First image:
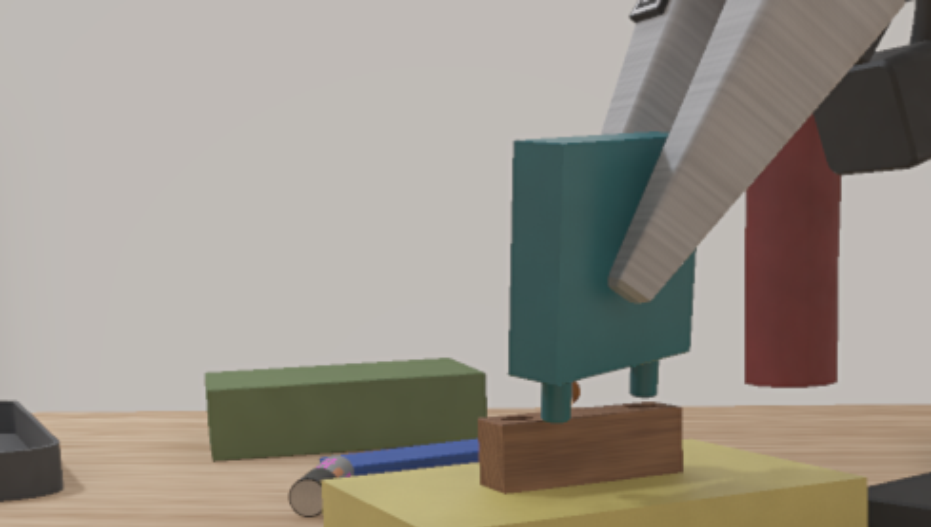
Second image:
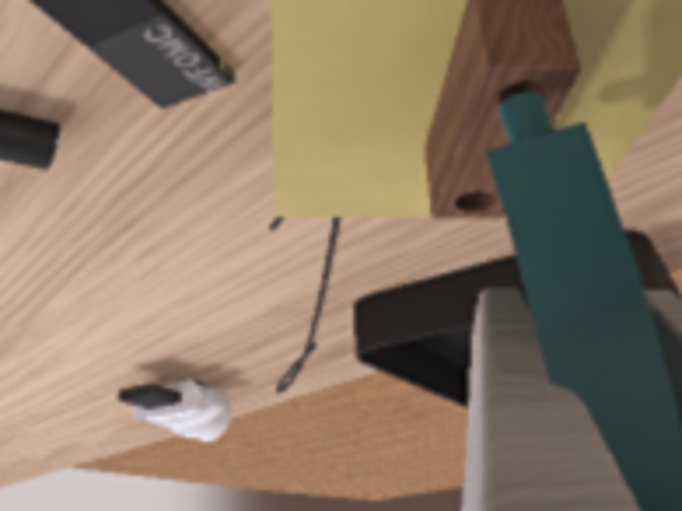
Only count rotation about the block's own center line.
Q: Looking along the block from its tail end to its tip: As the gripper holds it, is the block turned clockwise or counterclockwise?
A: Counterclockwise
